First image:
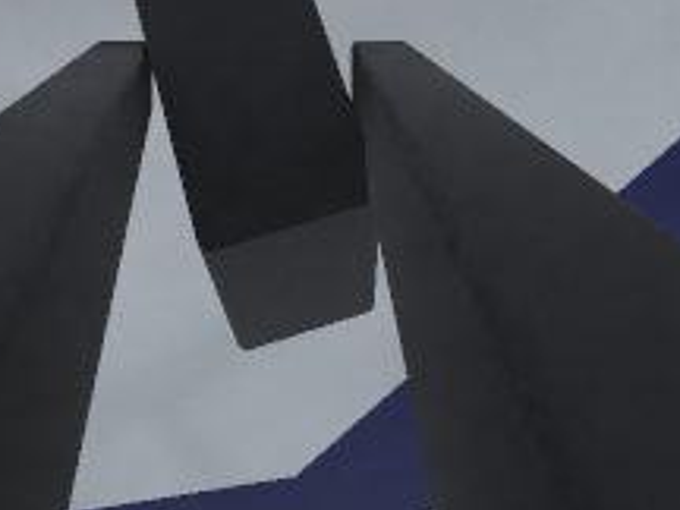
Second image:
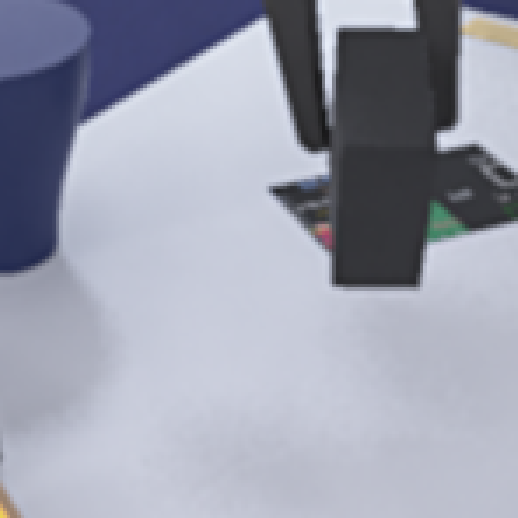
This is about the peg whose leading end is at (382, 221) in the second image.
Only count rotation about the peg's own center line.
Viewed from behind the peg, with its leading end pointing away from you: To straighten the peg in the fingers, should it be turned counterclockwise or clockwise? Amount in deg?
Clockwise, 15.9°
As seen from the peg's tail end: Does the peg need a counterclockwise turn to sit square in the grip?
No
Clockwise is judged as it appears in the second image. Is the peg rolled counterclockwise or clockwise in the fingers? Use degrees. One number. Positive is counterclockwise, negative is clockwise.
-15.9
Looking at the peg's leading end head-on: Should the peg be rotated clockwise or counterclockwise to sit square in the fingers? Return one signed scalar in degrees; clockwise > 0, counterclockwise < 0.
-15.9
